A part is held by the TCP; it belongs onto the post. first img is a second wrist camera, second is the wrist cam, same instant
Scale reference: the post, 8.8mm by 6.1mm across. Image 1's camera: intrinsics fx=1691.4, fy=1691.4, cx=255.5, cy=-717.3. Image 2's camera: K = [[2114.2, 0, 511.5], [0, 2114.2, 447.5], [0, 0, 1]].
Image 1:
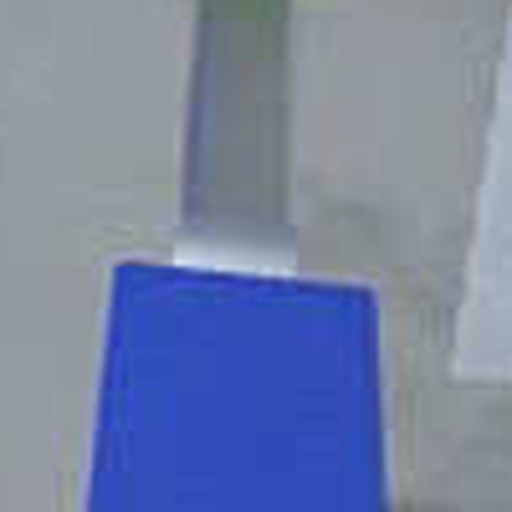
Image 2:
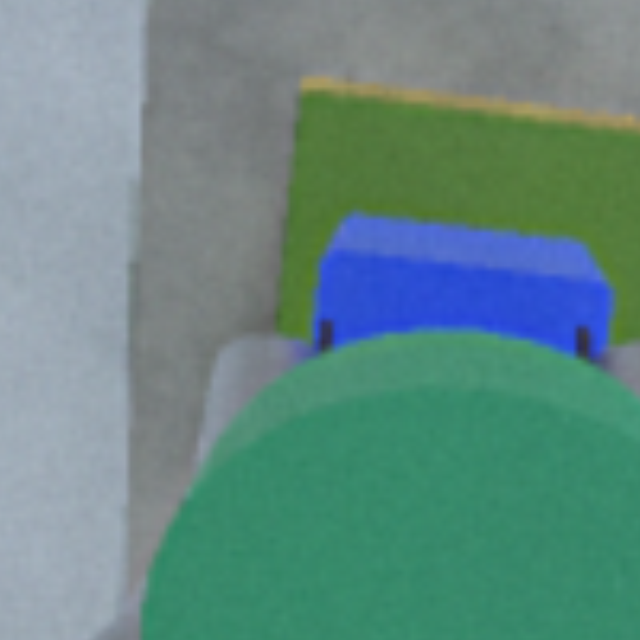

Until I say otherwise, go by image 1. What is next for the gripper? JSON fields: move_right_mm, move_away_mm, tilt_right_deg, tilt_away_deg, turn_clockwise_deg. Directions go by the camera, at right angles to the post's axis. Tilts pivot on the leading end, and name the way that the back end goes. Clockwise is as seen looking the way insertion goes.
{"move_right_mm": 0.0, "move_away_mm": 0.0, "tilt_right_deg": 0, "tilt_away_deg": 0, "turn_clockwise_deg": 0}
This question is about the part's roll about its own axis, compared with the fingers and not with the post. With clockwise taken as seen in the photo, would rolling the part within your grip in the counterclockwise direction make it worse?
No
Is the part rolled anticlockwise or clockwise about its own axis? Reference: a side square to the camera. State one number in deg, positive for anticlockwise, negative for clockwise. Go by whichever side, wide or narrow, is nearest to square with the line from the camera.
-6
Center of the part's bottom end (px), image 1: [234, 349]
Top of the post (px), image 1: [237, 250]
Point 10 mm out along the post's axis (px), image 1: [233, 385]
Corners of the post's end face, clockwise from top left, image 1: [180, 213], [303, 225], [292, 286], [171, 273]
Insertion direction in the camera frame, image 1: [0.02, -0.37, 0.93]
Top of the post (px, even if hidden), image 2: [453, 318]
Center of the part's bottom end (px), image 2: [453, 332]
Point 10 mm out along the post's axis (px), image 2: [453, 336]
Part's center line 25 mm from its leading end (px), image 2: [454, 392]
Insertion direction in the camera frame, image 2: [-0.02, -0.19, 0.98]
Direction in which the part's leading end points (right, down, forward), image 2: [-0.03, -0.20, 0.98]
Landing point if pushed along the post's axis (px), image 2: [454, 318]
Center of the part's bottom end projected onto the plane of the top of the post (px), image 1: [236, 249]
